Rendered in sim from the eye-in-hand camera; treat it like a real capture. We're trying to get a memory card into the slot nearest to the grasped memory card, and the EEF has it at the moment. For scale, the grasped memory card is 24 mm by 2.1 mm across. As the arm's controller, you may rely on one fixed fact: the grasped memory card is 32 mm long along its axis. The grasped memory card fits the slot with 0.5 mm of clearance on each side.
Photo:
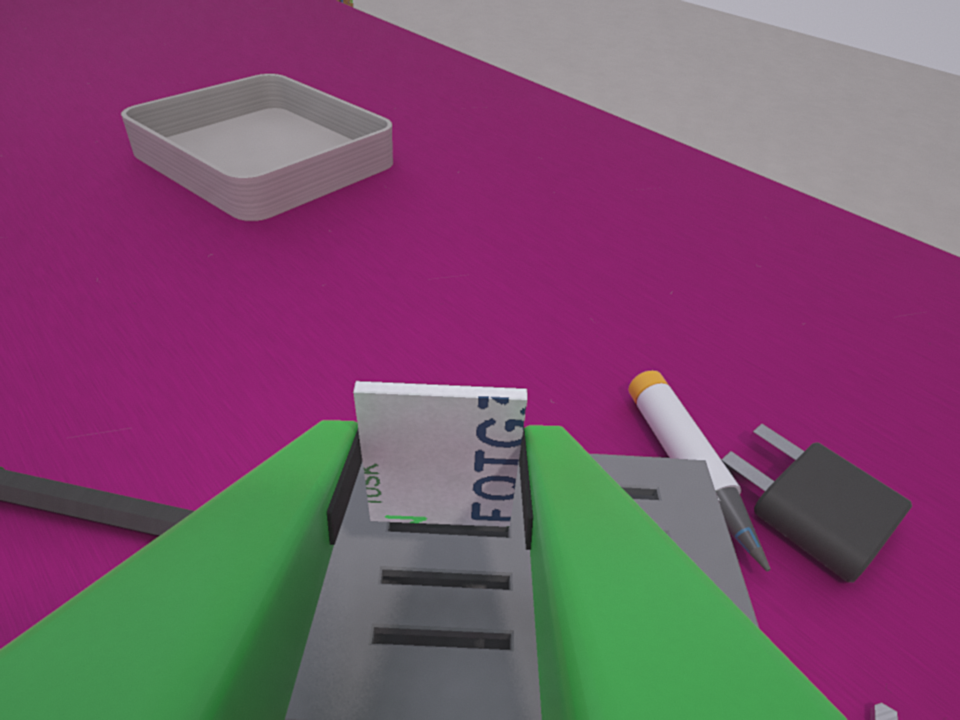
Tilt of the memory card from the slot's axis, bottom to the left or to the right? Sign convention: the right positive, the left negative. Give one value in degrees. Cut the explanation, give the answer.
+1
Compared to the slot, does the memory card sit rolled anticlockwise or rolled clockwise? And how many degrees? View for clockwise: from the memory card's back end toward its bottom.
0°
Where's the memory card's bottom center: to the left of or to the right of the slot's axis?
left
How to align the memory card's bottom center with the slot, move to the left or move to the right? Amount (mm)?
right, 1.5 mm
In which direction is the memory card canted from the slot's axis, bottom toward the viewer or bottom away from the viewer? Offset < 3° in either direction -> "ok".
ok
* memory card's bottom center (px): (440, 519)
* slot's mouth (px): (446, 578)
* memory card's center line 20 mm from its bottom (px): (440, 445)
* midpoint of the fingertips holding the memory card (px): (442, 436)
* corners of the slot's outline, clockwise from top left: (382, 568), (510, 574), (510, 589), (380, 582)
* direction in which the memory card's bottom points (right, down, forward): [-0.04, 0.73, 0.68]
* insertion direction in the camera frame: [-0.06, 0.74, 0.66]
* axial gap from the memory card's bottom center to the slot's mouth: 18.6 mm
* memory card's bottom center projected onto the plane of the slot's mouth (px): (438, 574)
